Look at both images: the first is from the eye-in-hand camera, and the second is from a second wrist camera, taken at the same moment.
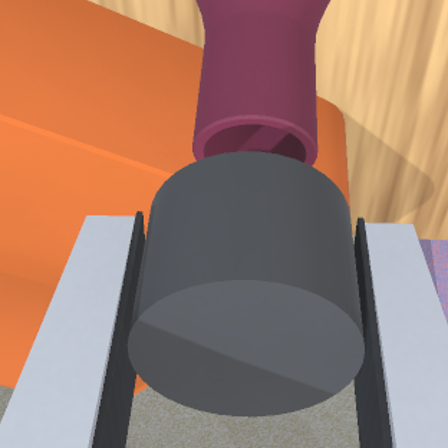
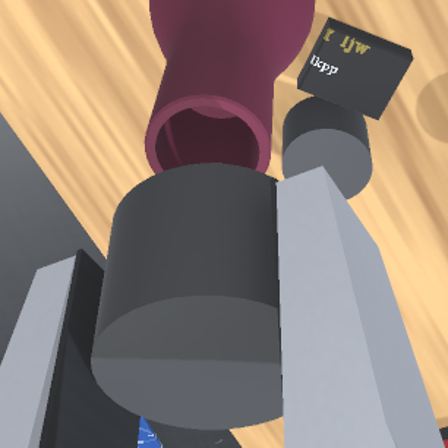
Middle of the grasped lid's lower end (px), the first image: [250, 220]
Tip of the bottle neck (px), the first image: [254, 154]
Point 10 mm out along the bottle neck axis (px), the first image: [251, 228]
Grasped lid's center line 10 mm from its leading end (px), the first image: [247, 302]
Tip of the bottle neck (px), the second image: [207, 150]
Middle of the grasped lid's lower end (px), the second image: [212, 231]
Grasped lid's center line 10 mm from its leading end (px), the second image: [210, 315]
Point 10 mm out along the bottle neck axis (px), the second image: [197, 206]
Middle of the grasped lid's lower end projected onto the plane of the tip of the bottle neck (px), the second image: [220, 170]
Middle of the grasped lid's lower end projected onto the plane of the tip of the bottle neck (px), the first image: [254, 139]
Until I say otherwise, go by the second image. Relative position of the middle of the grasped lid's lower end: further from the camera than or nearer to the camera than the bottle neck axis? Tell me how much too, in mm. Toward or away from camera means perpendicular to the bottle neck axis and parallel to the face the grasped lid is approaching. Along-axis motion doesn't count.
2.6 mm further
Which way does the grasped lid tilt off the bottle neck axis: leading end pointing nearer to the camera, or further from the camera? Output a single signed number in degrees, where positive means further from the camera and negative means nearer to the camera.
-9
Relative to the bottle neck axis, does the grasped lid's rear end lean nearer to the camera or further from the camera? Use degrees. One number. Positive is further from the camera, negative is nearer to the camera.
9
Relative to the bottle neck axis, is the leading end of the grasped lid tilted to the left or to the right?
Left
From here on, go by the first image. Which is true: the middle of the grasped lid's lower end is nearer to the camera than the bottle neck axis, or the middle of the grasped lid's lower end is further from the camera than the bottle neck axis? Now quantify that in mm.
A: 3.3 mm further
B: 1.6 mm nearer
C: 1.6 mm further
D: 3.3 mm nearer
D
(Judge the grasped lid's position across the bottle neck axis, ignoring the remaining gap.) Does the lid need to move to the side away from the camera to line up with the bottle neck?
Yes
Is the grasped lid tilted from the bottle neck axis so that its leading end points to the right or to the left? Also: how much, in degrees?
1° left
